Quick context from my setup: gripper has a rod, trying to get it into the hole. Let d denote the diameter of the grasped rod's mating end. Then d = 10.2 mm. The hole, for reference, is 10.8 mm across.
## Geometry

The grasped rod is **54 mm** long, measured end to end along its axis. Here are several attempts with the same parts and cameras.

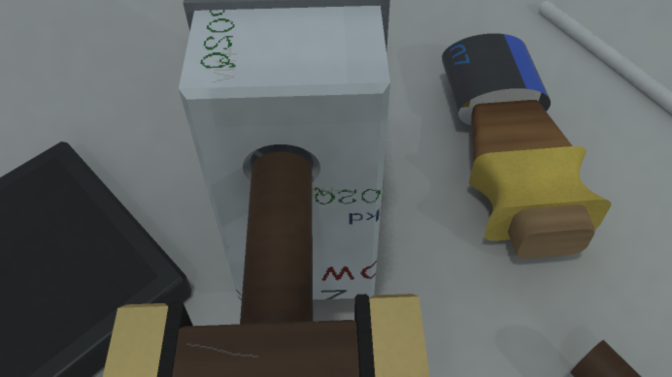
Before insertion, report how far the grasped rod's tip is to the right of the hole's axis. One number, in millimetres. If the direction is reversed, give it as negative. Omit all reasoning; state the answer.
0

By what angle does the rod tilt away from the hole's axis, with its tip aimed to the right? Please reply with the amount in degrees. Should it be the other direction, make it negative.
0

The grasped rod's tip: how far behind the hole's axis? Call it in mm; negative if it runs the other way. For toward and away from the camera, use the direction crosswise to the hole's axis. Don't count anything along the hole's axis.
0

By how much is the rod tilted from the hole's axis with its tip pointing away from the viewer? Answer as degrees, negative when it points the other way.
0

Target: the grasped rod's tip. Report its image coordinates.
[281, 170]

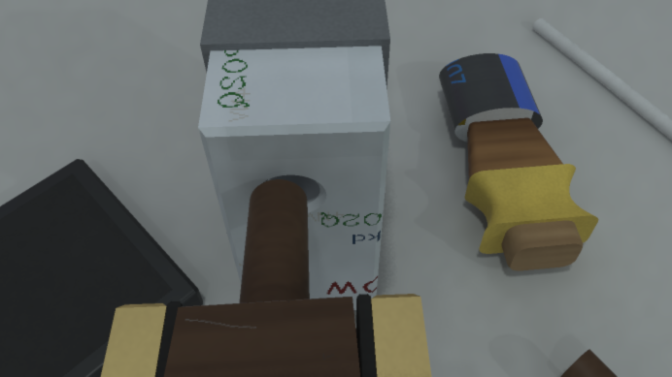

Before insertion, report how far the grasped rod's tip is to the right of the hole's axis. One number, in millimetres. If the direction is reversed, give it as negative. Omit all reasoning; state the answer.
-2

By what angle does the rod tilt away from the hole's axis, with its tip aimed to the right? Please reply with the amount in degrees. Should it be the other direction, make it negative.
0

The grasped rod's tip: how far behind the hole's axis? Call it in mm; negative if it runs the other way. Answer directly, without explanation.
-3

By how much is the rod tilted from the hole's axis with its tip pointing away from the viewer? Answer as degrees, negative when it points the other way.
16

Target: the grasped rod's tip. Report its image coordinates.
[278, 202]
